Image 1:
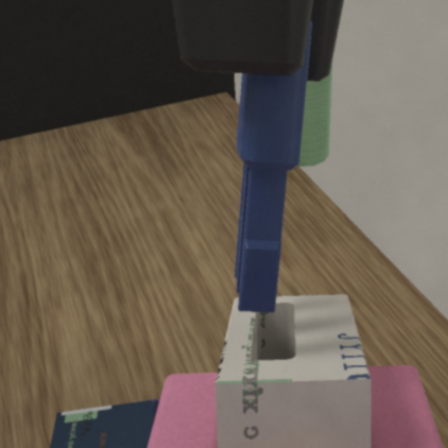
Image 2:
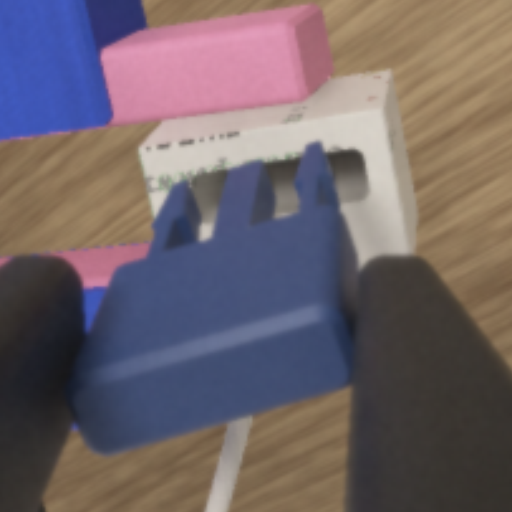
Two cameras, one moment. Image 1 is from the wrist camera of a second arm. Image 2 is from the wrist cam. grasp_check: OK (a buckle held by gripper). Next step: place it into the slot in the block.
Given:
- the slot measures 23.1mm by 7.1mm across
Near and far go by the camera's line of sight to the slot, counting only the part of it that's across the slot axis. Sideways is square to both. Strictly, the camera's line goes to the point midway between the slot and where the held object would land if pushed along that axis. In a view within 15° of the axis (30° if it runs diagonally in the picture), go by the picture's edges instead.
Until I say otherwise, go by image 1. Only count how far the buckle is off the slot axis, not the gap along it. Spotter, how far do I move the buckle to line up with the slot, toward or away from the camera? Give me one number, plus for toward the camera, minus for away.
-1.6 mm

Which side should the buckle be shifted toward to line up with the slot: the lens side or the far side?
the far side

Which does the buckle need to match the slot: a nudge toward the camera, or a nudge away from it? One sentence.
It needs a nudge away from the camera.

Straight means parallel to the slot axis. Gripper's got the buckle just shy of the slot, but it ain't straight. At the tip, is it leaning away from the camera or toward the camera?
Toward

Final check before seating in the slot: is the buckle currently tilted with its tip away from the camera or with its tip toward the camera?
It is tilted with its tip 3° toward the camera.

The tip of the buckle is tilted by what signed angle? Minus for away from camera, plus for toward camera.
+3°

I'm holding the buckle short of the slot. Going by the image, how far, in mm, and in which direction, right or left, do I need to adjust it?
3.4 mm, right

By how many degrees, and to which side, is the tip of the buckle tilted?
6° to the left
